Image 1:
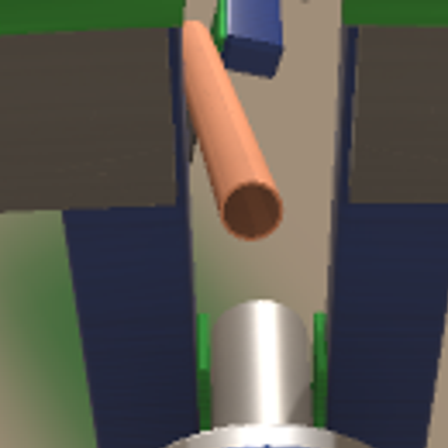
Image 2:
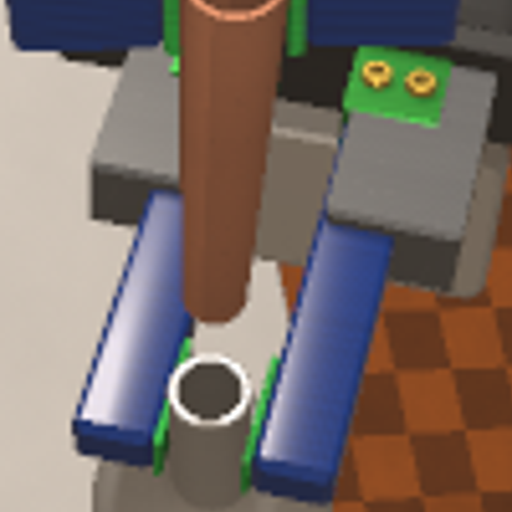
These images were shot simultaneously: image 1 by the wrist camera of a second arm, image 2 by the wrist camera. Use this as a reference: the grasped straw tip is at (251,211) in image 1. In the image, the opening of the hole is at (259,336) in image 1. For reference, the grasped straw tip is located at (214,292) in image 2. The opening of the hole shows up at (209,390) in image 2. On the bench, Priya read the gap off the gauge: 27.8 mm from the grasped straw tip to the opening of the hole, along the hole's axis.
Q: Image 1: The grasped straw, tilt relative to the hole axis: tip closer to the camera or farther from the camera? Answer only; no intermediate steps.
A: closer
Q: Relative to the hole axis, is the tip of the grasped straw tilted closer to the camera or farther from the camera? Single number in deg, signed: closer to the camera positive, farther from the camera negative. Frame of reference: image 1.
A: +17.2
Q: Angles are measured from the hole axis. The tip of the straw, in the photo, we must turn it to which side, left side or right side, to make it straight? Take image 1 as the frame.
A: left
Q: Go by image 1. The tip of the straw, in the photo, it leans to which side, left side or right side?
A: right
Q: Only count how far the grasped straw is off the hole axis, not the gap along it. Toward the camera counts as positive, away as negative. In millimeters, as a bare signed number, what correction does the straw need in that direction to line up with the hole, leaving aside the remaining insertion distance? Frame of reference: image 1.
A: -1.7
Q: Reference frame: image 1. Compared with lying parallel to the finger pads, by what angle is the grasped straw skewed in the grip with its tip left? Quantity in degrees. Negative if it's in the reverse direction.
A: -0.8
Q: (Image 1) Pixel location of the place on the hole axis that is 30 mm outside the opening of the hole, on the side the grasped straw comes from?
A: (255,212)
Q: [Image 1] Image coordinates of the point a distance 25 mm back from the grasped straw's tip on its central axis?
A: (235,166)
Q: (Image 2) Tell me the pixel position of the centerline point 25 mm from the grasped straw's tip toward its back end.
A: (217,255)
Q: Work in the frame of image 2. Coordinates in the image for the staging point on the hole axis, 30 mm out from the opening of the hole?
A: (207,294)
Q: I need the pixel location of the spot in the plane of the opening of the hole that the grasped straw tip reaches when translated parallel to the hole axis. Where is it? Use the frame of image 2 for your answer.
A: (216,381)
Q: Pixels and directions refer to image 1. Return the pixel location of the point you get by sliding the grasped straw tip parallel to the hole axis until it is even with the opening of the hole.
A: (254,326)
